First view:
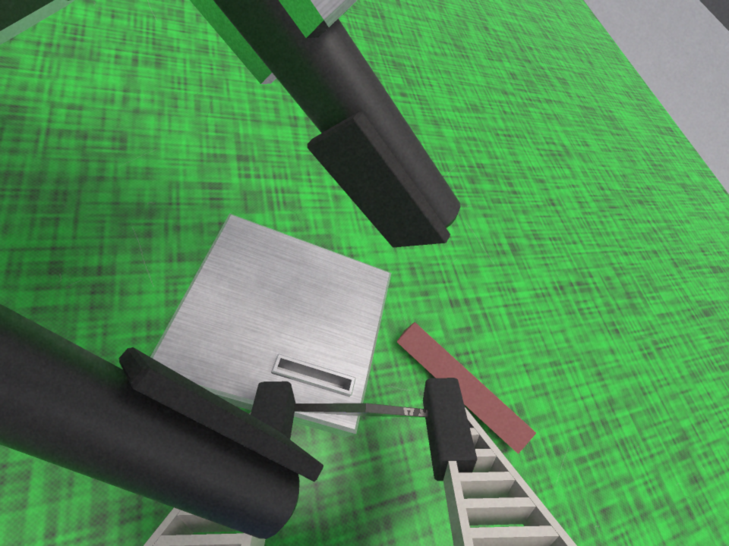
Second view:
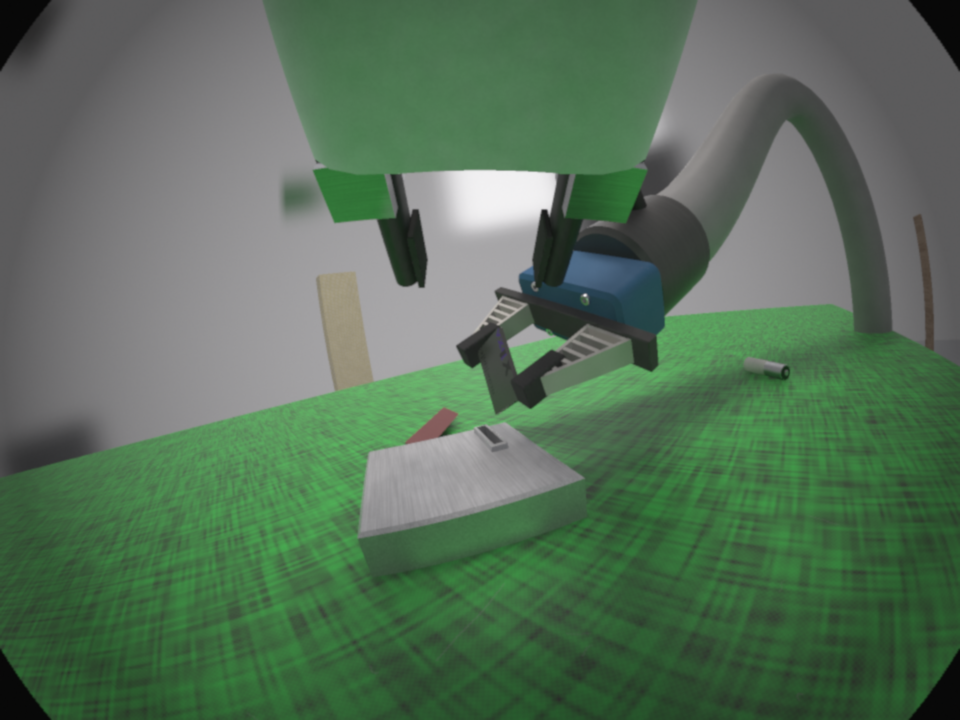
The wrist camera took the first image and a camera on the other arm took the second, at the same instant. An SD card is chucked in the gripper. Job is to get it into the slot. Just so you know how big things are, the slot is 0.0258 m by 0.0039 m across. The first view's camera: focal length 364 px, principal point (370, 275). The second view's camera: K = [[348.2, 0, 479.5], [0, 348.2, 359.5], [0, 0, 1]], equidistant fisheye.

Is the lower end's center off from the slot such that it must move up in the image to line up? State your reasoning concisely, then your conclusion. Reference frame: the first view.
Lower end at (323, 410), slot at (315, 374)
Gap along the axis ≈ 8.2 mm
Pushed straight in, it lands at (318, 413)
Its miss has a component of 38.6 px down in the image
Scale that way ≈ 3.1 px/mm
Offset = 38.6 / 3.1 = 12.5 mm
Answer: yes
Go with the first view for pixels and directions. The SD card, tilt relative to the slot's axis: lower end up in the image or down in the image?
up
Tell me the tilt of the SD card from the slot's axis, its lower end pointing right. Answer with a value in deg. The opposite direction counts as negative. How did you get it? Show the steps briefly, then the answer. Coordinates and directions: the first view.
Lower end at (323, 410)
30 mm back along its center line: (395, 410)
If it were straight, that would be at (348, 393)
The difference has a component of 51.0 px right
At about 3.87 px/mm, that's 51.0 / 3.87 = 13.2 mm
Its top leans asin(13.2 / 30) = 26° that way, so its lower end points left
Answer: -26
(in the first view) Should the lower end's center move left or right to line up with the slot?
left
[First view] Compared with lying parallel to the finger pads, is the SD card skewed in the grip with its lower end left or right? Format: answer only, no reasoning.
left
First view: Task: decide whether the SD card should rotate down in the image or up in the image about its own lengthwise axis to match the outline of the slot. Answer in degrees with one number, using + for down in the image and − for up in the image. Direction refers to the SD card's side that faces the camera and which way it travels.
-13
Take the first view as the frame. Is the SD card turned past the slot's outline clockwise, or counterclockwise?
counterclockwise
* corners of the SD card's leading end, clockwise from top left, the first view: (290, 403), (352, 408), (352, 415), (289, 411)
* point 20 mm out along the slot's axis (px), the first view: (327, 360)
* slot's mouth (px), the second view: (489, 433)
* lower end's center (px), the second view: (509, 406)
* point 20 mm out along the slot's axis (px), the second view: (481, 386)
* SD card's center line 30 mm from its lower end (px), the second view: (490, 343)
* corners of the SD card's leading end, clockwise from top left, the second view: (495, 414), (520, 397), (524, 397), (499, 414)
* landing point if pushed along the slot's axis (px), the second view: (511, 424)
